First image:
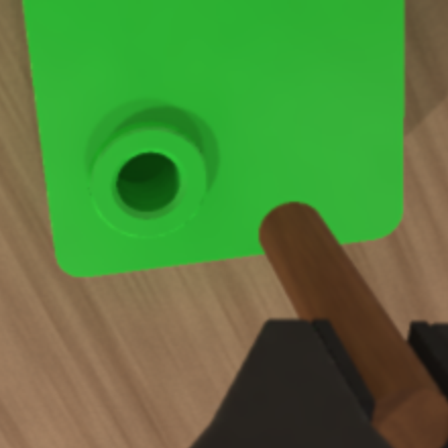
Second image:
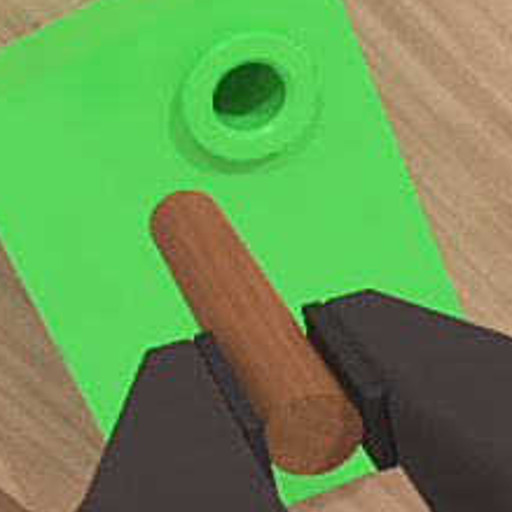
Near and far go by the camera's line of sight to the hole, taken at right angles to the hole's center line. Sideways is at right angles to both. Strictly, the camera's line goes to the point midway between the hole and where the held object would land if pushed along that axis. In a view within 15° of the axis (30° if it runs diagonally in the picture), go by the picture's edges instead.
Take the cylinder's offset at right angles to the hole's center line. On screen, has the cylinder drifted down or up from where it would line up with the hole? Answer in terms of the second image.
Down

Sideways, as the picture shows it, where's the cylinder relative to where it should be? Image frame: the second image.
Too far left
